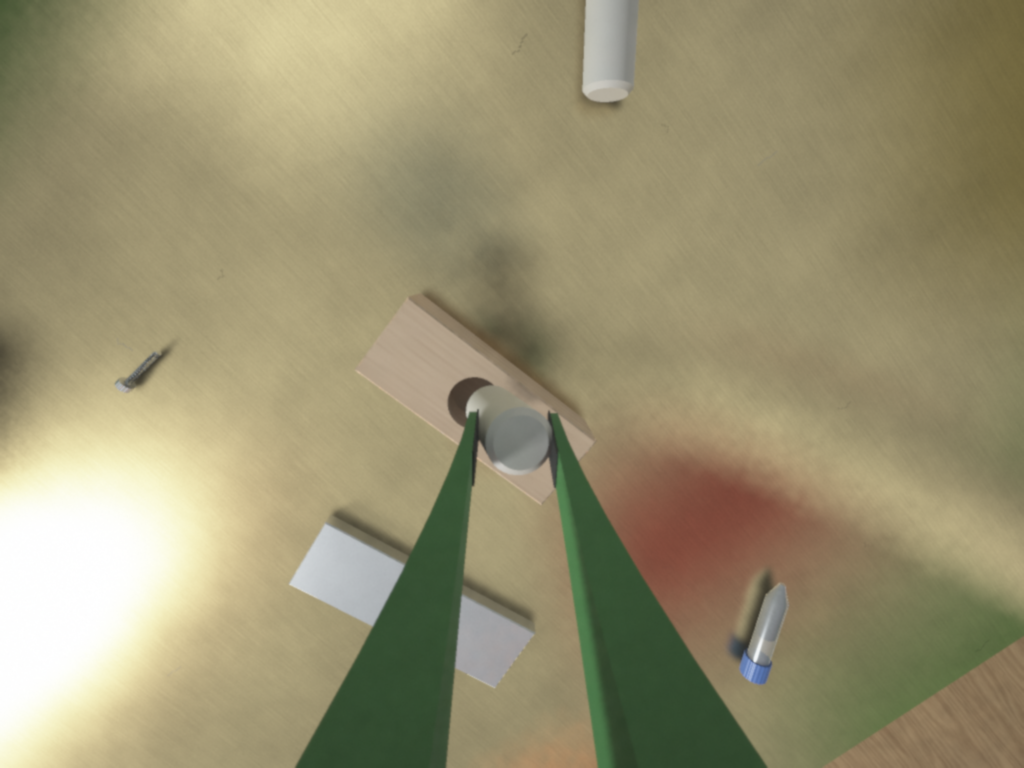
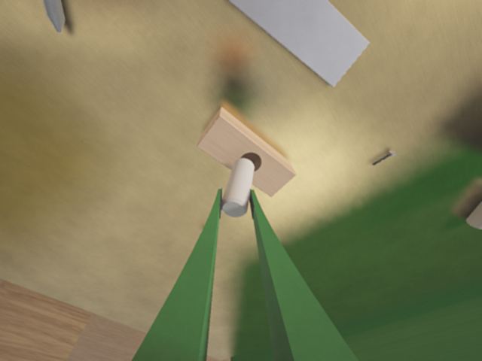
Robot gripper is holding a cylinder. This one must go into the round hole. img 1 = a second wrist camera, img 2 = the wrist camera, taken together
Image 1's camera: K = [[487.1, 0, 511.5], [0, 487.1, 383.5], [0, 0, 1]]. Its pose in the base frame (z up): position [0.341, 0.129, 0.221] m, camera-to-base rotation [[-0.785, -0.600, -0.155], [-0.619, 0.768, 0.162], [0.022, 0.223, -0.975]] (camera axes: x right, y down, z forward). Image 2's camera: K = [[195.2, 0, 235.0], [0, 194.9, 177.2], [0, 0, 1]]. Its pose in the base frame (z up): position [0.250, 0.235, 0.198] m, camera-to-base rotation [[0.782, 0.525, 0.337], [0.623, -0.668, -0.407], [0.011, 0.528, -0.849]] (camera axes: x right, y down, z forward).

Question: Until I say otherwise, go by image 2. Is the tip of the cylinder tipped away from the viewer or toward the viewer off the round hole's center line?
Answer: toward

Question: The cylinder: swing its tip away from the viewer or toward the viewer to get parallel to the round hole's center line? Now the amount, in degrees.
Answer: away, 5 deg

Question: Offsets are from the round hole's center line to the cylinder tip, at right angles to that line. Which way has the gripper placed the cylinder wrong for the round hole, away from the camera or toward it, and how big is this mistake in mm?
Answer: Toward the camera, 1.5 mm.

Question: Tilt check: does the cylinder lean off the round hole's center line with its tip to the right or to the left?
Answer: right

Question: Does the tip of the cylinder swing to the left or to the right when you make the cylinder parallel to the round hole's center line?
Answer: left
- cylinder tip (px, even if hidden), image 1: (490,409)
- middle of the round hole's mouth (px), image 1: (474,403)
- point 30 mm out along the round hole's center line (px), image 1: (470,426)
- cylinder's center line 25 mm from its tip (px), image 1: (502,422)
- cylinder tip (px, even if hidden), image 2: (243,166)
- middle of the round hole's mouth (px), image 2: (250,162)
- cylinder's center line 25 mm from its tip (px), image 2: (239,183)
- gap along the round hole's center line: 7.8 mm
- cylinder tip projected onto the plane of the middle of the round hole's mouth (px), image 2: (243,162)
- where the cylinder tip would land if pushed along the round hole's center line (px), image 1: (491,404)
